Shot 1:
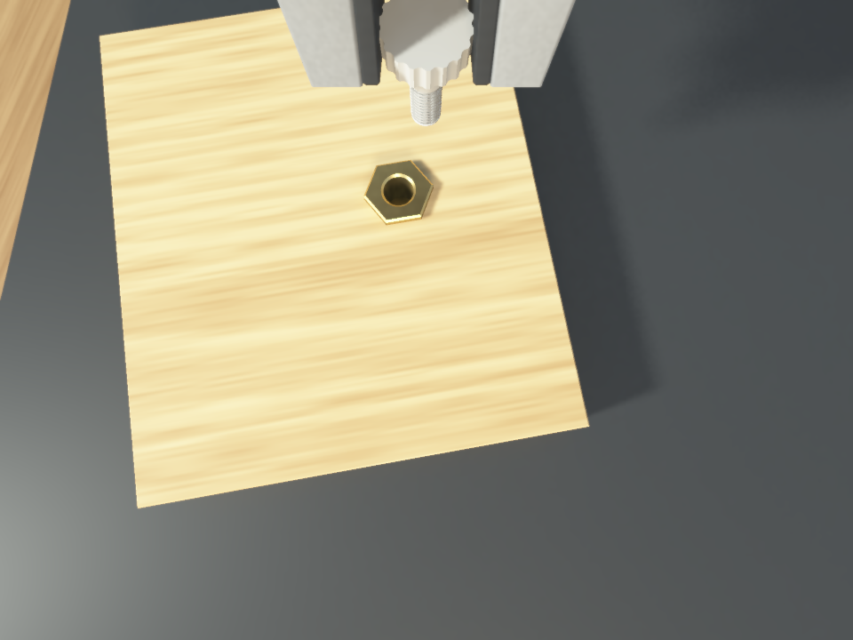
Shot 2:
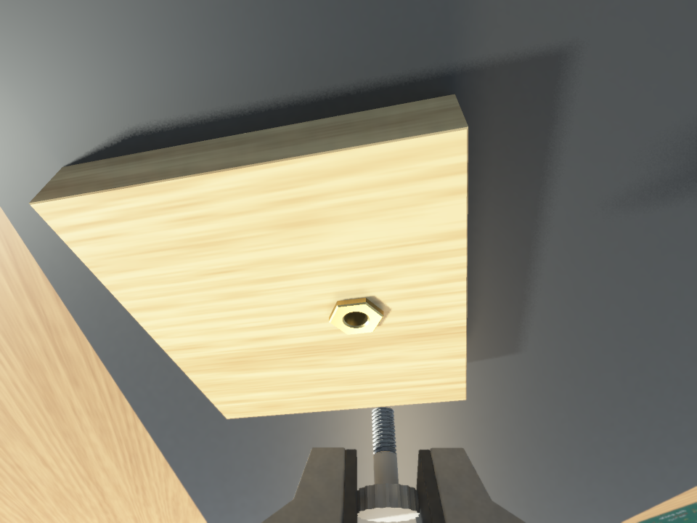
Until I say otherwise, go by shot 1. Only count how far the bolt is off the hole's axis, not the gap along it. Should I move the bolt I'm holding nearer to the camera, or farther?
I should move it nearer.
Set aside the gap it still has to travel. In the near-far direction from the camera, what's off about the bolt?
It's too far from the camera.
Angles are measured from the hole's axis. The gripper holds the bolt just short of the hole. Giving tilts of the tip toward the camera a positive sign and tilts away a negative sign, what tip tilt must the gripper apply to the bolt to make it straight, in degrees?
+2°
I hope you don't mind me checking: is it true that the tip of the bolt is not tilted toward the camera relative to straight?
Yes
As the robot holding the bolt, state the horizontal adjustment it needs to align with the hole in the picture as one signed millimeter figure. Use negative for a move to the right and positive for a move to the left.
+6 mm
